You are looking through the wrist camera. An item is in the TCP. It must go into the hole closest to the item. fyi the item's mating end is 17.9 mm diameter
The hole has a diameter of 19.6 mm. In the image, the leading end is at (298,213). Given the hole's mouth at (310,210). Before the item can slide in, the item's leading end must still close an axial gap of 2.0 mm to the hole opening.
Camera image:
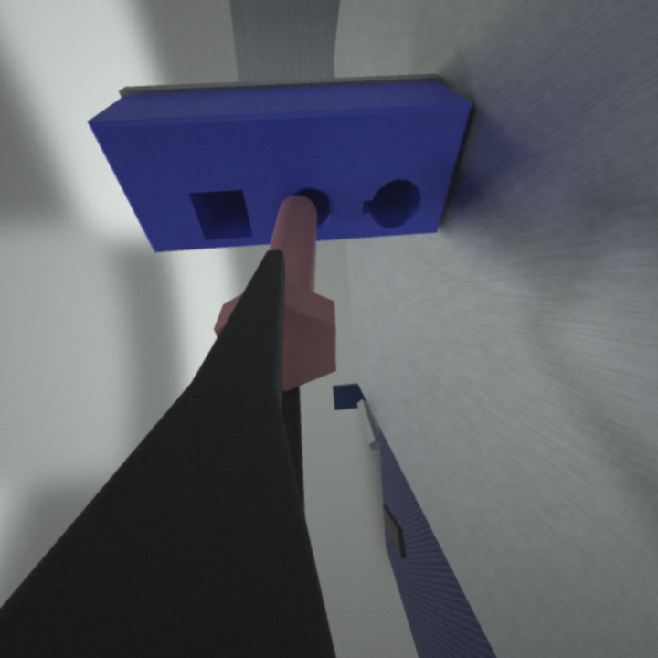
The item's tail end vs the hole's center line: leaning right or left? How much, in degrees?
4° left
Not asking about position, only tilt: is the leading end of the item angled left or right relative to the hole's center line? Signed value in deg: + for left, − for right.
-4
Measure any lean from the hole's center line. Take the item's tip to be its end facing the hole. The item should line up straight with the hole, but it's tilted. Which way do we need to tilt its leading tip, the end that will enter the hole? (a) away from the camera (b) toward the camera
b
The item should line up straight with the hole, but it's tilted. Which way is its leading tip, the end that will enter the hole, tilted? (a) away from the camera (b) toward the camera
a
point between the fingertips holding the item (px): (285,317)
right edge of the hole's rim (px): (330,209)
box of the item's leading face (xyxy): [282, 197, 313, 228]
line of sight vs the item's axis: 22°
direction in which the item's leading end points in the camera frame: [-0.02, -0.67, 0.74]
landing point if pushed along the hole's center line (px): (298,211)
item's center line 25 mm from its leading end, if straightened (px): (300,242)
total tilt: 7°
